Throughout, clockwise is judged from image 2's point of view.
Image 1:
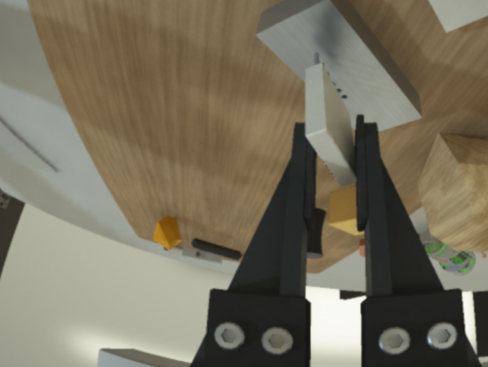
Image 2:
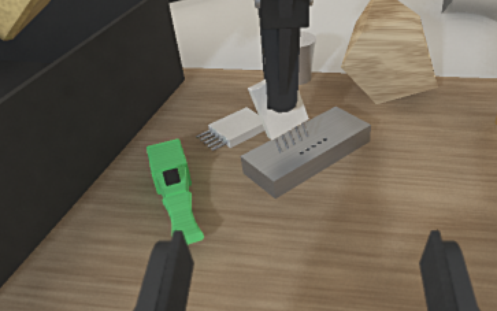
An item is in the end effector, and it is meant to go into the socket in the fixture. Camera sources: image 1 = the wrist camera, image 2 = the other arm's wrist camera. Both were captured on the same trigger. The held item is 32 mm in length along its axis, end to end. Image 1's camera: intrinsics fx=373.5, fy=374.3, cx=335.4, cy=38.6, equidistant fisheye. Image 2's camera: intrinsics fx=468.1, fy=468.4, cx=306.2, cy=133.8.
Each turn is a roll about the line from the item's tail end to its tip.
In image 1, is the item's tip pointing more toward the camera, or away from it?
Away

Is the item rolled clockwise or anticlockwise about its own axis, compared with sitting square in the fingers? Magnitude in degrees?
Anticlockwise, 23°
